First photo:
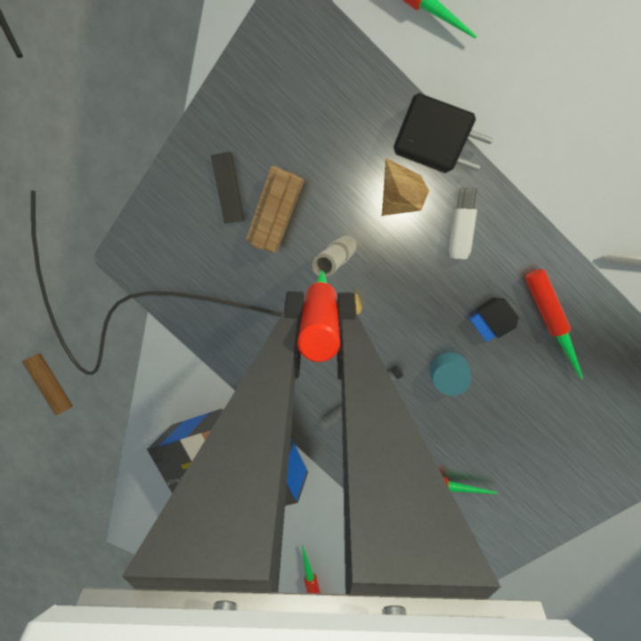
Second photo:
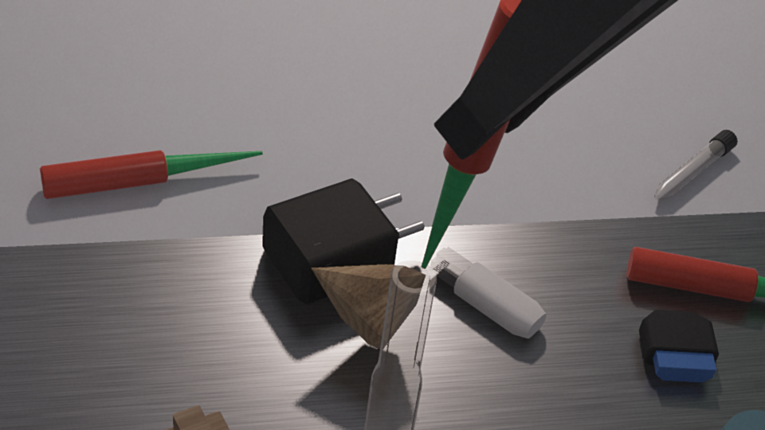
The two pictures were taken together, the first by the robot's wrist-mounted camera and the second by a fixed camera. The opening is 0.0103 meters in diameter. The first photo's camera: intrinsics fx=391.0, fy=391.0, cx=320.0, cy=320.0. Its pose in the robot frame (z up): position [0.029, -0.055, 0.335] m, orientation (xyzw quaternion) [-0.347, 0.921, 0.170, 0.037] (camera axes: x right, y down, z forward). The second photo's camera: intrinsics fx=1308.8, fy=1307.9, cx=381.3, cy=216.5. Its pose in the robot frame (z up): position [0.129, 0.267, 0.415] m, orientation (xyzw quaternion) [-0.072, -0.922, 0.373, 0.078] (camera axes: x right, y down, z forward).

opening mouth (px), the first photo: (323, 265)
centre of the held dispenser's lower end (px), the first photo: (322, 272)
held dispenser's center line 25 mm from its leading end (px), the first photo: (321, 284)
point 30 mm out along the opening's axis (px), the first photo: (313, 274)
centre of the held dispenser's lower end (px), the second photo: (423, 267)
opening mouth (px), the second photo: (413, 276)
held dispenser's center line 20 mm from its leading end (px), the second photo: (442, 220)
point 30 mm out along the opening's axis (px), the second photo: (424, 210)
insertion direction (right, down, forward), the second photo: [-0.09, 0.70, 0.71]
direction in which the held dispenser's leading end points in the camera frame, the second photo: [-0.26, 0.73, 0.63]
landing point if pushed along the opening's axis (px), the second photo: (421, 280)
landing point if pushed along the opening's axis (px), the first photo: (324, 270)

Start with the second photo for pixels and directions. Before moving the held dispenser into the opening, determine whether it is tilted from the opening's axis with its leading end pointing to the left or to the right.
left

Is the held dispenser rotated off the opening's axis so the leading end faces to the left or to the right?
left

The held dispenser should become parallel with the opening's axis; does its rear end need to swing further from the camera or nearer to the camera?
nearer

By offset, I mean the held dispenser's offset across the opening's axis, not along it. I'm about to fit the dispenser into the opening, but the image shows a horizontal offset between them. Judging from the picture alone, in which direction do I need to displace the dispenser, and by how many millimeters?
Left, 3 mm.

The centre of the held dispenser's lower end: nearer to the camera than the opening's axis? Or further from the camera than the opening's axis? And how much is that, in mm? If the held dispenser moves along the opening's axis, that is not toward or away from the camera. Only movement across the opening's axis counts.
1 mm nearer

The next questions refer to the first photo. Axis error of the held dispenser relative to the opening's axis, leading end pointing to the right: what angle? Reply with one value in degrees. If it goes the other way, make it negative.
-9.8

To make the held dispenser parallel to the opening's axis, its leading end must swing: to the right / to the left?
right

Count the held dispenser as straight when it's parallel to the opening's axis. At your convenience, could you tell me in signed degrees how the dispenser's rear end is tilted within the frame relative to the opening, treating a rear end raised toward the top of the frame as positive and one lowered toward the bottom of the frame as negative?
-4.8°

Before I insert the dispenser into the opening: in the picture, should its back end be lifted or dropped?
Lifted
